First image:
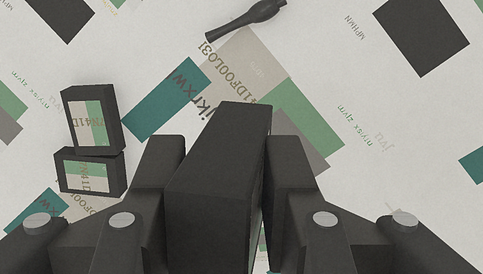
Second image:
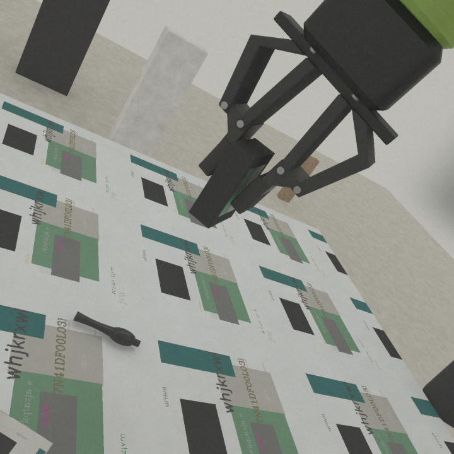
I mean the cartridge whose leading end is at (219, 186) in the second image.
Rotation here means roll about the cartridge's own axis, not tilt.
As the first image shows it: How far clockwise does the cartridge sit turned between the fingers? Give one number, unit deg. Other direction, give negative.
11.4
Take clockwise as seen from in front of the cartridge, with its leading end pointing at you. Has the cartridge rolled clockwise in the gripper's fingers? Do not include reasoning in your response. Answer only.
No
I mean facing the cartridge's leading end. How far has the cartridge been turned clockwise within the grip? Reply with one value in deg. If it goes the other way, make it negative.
-11.4
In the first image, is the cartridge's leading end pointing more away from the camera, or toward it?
Away
